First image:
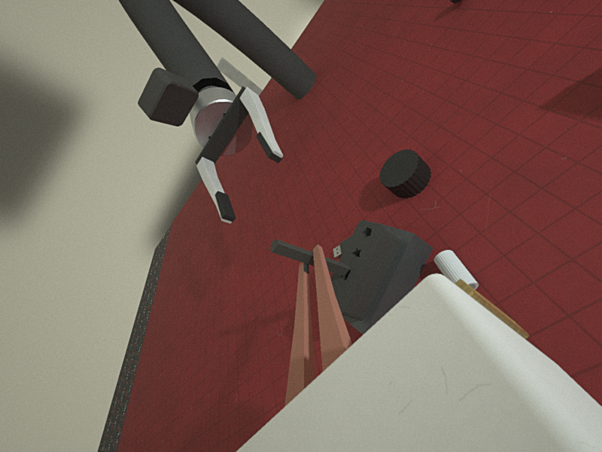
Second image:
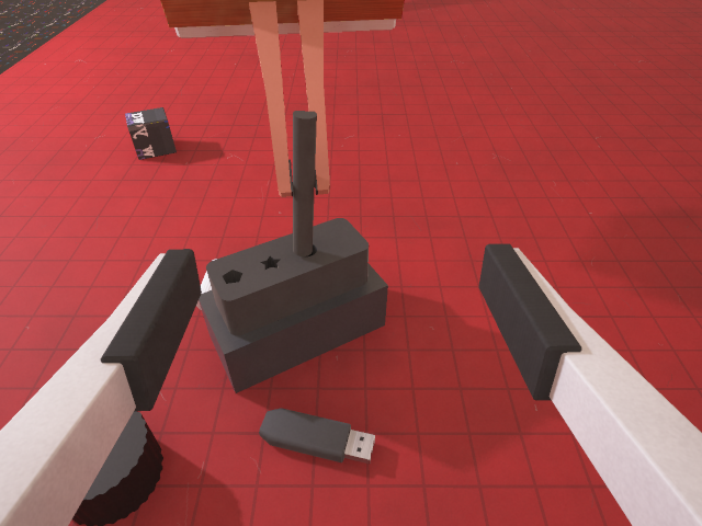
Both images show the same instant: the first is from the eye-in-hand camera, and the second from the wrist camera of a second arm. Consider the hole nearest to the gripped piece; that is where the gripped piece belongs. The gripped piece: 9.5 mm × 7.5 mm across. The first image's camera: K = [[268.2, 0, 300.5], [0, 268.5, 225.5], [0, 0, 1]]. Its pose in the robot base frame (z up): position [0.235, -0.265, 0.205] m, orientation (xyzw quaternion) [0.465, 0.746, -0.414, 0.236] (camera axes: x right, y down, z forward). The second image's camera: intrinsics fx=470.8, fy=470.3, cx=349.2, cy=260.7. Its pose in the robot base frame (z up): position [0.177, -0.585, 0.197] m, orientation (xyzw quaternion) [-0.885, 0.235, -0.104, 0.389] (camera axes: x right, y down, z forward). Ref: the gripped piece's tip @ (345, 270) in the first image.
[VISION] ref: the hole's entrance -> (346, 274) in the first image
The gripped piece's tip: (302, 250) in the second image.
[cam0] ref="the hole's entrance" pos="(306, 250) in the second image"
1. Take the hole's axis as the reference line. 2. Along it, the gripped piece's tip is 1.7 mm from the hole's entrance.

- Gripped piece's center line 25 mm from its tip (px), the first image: (322, 262)
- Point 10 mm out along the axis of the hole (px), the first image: (337, 270)
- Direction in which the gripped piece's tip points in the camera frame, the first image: [0.78, 0.33, 0.54]
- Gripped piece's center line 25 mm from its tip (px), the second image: (303, 208)
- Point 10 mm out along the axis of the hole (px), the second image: (305, 234)
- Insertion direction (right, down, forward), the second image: [0.00, 0.74, 0.68]
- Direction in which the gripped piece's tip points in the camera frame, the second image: [-0.08, 0.76, 0.65]
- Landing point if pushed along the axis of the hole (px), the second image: (302, 252)
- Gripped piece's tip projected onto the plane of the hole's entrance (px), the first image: (346, 271)

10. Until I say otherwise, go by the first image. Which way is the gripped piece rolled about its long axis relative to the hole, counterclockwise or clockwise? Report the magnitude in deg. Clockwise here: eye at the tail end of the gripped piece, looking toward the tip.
22 degrees clockwise

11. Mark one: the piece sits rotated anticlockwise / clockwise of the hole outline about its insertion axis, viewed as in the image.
clockwise

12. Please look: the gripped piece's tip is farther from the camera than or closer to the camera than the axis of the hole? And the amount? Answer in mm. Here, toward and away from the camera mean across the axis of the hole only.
0.8 mm farther

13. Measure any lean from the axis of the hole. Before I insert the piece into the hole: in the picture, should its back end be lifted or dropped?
Lifted

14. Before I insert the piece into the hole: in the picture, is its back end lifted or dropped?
Dropped
